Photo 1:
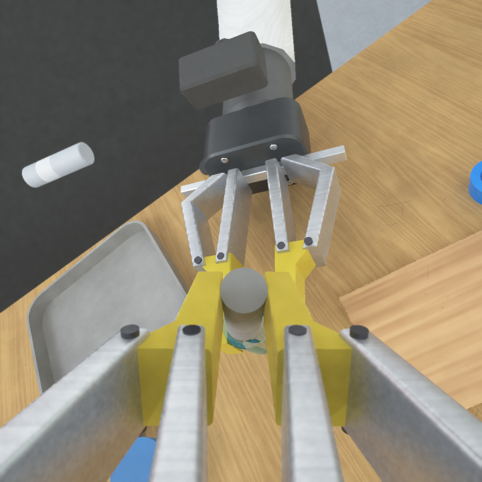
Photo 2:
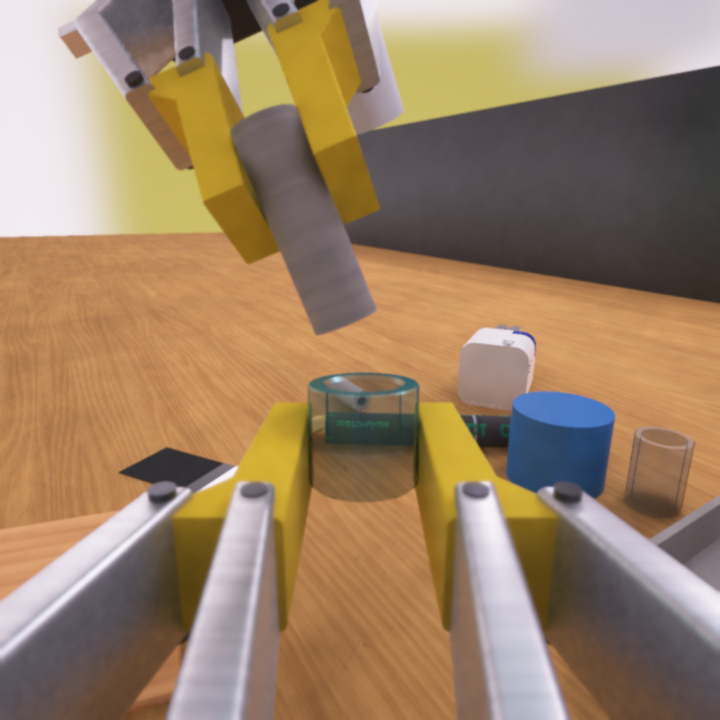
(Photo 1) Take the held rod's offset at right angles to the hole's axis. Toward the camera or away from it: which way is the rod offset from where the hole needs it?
Toward

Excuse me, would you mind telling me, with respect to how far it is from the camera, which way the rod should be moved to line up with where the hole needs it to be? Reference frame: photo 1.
Farther from the camera

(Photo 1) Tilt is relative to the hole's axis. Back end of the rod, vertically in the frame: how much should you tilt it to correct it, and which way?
12°, down

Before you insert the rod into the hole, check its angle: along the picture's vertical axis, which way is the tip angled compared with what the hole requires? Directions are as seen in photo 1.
Down

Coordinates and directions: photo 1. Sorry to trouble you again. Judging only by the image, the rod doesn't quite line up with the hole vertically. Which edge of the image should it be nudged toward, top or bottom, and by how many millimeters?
Top, 1.2 mm

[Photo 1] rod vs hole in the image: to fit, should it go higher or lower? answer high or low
high

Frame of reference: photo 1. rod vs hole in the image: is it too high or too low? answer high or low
low

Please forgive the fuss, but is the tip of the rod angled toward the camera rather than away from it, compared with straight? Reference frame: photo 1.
No

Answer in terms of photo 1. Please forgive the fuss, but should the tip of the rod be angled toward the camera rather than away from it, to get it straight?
Yes

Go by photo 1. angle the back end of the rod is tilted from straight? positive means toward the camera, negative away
+18°
